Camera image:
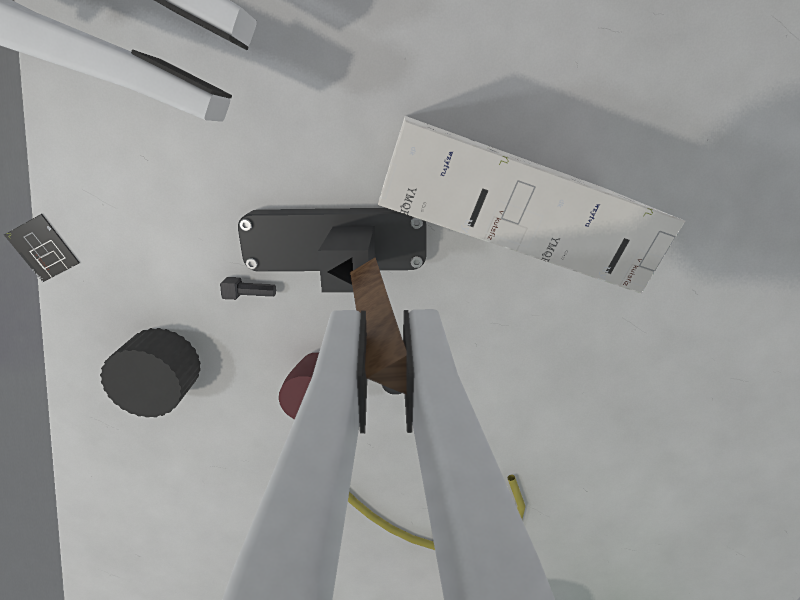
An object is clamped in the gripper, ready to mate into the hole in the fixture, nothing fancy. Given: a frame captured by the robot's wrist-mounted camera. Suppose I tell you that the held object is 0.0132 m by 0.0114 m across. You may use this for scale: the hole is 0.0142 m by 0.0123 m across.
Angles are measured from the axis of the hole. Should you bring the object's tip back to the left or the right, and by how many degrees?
The right, 9°
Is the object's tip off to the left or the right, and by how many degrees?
The left, 9°
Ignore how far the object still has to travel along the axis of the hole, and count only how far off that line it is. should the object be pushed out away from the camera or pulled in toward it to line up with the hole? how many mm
pushed out away from the camera, 4.4 mm
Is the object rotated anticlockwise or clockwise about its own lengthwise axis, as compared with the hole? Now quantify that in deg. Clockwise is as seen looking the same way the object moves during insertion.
1° clockwise
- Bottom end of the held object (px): [367, 271]
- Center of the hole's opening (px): [344, 271]
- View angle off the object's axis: 20°
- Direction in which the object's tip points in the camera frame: [-0.13, -0.40, 0.91]
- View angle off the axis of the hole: 21°
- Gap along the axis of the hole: 2.6 mm
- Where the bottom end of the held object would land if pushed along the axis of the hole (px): [367, 269]
